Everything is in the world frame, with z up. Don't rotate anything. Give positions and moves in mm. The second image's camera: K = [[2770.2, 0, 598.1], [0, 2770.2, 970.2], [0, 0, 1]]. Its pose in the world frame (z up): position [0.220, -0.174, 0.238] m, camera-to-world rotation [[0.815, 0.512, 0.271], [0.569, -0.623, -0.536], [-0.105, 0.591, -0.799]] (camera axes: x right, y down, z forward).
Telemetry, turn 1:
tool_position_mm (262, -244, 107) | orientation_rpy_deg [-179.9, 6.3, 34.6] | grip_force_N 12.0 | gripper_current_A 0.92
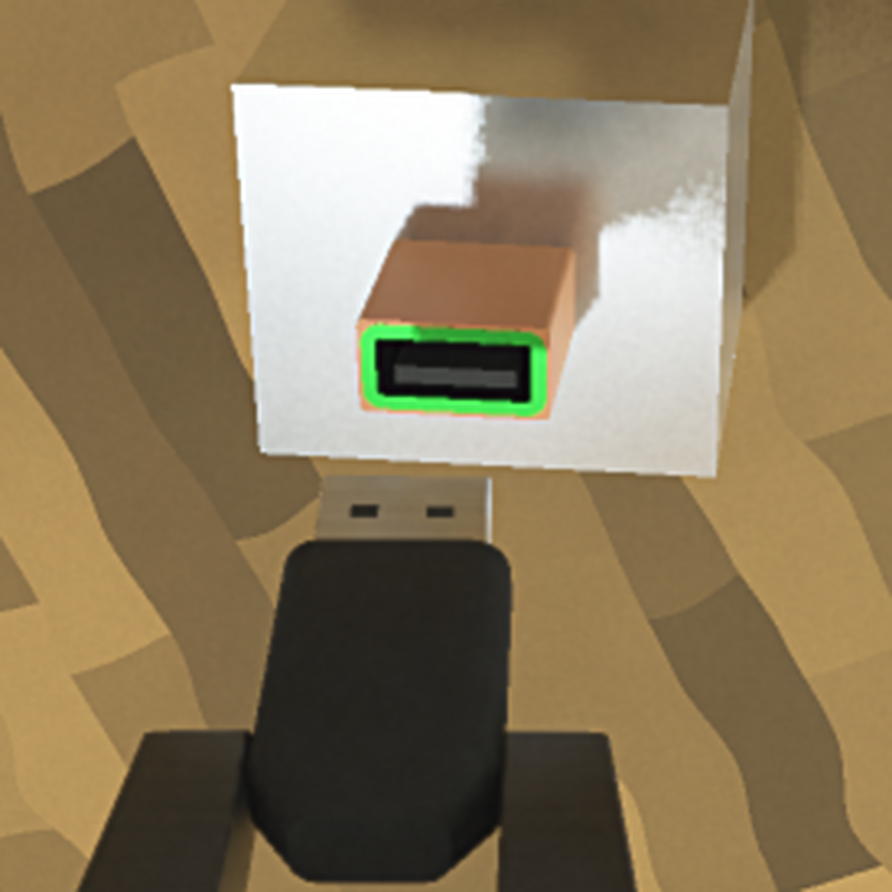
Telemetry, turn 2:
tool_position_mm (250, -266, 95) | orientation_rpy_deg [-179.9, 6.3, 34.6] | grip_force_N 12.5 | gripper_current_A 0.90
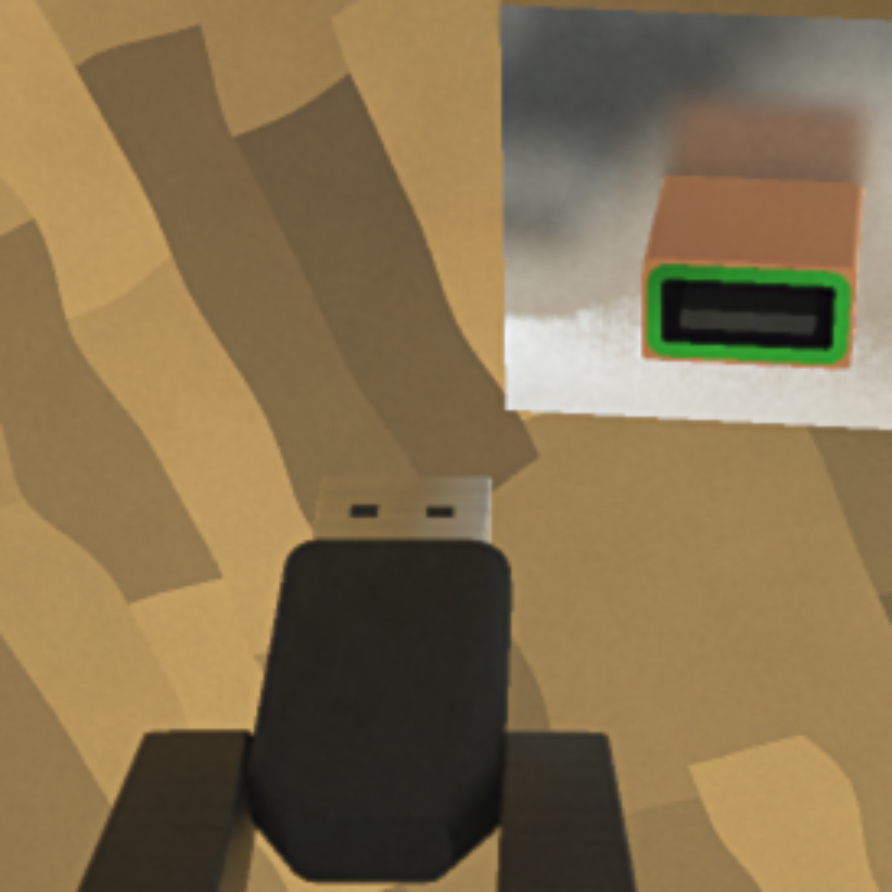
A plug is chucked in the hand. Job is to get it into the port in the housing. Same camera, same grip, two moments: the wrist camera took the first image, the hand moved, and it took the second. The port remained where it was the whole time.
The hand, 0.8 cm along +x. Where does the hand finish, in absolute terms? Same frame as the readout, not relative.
(258, -266, 95)

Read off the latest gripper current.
0.90 A
